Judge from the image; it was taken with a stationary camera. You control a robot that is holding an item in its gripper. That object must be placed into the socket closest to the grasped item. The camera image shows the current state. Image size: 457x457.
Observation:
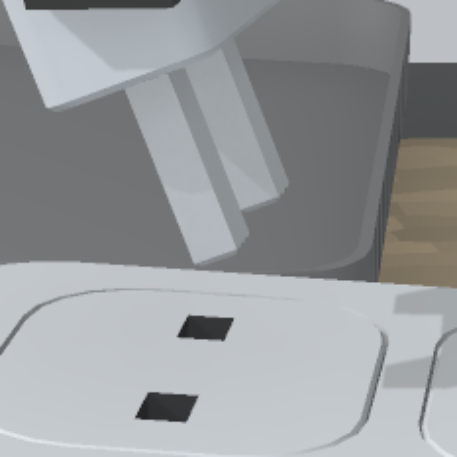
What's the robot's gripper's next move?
Tilt the item's back end 23° right and 8° closer to the camera, pivoting on its bottom. Move the item 5 mm left and 3 mm closer to the camera. Then push it straight in.
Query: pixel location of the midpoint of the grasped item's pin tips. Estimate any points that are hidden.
[246, 226]
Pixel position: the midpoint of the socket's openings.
[187, 365]
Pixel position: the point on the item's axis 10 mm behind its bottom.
[206, 123]
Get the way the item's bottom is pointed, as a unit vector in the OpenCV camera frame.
[0.35, 0.91, 0.23]
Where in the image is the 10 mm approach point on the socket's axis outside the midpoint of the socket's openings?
[189, 261]
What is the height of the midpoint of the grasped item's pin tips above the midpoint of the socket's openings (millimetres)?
13
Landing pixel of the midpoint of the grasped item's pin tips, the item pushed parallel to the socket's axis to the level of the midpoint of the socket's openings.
[243, 356]
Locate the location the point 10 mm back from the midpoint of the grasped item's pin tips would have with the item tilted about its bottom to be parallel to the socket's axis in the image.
[249, 119]
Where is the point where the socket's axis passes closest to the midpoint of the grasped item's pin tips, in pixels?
[189, 234]
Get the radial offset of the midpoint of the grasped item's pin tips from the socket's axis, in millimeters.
6
